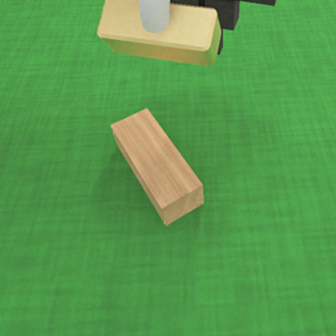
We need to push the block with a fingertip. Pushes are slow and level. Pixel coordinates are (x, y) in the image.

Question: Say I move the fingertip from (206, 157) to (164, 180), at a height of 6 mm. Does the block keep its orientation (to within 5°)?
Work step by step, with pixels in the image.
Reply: In the image, it goes mostly left.
The center of mass is at (155, 163). Projected to the push's height, it's at (156, 167).
The push's line passes below the center of mass.
Pushing left, below the center of mass, turns it clockwise.
Answer: No.
